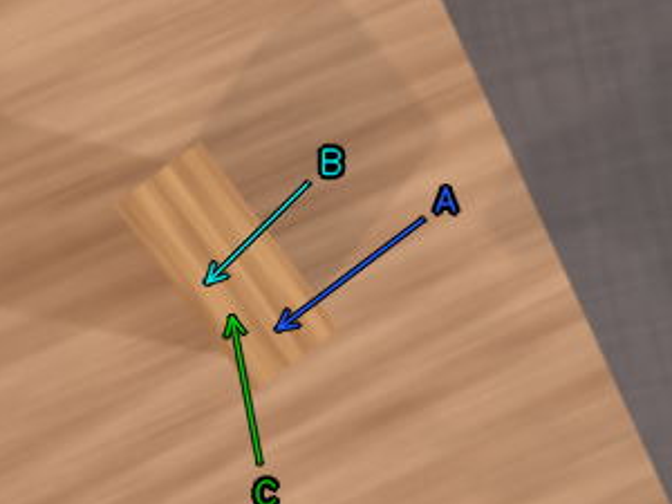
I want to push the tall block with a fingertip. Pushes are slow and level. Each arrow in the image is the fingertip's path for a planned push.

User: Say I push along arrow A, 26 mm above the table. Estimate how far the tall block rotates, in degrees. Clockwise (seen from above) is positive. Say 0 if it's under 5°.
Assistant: 35
